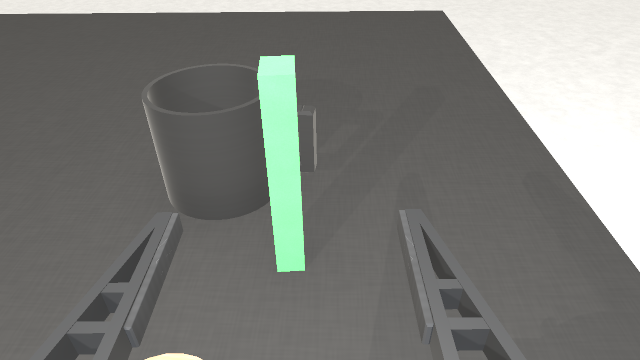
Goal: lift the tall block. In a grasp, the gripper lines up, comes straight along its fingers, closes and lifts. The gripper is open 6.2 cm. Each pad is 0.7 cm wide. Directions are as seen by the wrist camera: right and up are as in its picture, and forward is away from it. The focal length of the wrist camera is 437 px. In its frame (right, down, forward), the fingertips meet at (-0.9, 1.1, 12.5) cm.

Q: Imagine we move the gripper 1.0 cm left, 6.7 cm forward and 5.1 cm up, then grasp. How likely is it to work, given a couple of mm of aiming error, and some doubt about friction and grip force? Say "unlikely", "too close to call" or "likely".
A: too close to call

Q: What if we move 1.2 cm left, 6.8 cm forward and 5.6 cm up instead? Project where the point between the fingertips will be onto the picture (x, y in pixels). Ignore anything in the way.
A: (272, 80)

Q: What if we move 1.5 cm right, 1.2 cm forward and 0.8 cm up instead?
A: (340, 191)
